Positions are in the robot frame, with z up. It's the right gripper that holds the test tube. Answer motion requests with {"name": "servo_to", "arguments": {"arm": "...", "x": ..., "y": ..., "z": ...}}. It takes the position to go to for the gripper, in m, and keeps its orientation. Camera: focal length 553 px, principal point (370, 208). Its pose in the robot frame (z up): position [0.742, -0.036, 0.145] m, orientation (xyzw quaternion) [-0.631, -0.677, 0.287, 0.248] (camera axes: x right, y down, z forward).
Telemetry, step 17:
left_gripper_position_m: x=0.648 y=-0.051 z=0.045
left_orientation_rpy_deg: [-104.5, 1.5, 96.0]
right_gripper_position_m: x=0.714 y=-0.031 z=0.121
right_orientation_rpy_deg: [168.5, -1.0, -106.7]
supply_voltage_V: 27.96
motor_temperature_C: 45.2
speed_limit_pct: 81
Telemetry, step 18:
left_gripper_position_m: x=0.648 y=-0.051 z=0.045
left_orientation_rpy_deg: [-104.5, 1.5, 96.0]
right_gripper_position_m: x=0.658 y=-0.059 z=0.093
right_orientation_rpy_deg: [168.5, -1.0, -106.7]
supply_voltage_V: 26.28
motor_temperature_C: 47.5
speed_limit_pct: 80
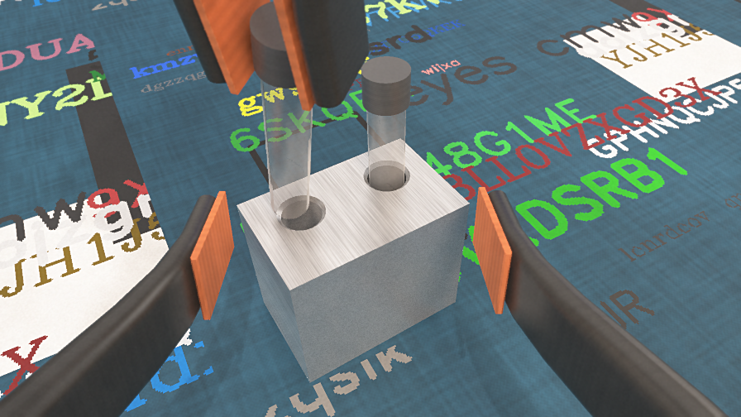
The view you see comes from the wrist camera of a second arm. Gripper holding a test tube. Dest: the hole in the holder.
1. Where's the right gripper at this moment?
x=0.658 y=-0.059 z=0.093

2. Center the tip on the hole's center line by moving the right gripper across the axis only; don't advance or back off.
{"name": "servo_to", "arguments": {"arm": "right", "x": 0.659, "y": -0.056, "z": 0.093}}
